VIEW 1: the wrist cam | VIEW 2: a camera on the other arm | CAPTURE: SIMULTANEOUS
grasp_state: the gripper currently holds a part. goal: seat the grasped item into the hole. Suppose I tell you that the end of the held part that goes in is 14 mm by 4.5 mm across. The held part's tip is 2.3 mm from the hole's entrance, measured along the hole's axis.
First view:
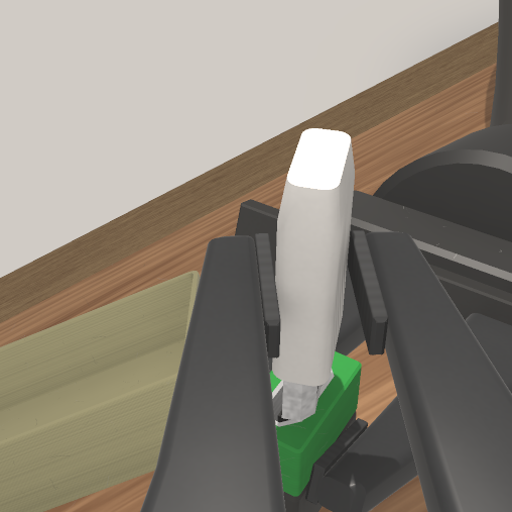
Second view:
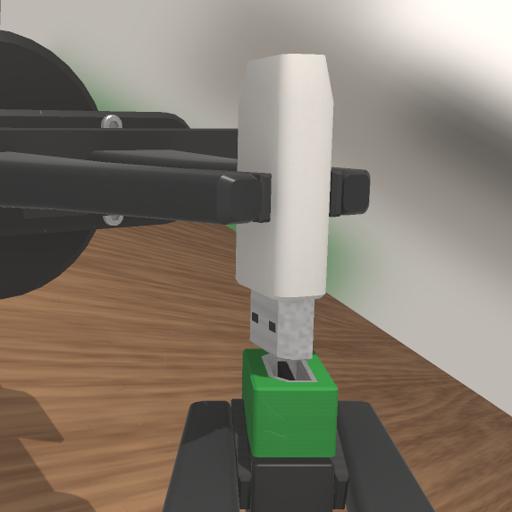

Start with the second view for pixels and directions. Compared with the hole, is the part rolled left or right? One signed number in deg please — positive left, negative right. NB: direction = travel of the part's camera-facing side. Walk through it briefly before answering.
Across its tip, its midline runs from (262,350) to (290,347)
Matched to the hole, that would run from (261,349) to (291,349)
So it's rolled about 18° right
So: -18
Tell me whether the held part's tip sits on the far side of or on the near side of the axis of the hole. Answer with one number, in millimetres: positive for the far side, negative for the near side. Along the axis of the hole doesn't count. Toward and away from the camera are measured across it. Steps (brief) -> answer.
The second view: tip at (276,349), hole at (286,366)
The first view: tip at (305,386), hole at (299,389)
Let g be the gap along the axis, d the offset away from the second view's camera, and s the offset to the right in the second view
s ≈ -1.6 mm
In the second view it looks 2.5 mm out along the axis: 0.96 g + 0.28 d = 2.5
In the first view it looks 0.5 mm out along the axis: 0.68 g - 0.61 d + 0.4 s = 0.5
Solving: g = 2.4 mm, d = 0.8 mm
So: +0.8
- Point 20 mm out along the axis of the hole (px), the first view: (305,290)
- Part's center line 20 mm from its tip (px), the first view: (311,285)
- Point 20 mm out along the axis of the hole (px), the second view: (291,230)
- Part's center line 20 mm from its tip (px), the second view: (280,213)
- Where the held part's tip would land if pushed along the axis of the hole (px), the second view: (276,364)
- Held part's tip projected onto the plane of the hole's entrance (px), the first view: (304,397)
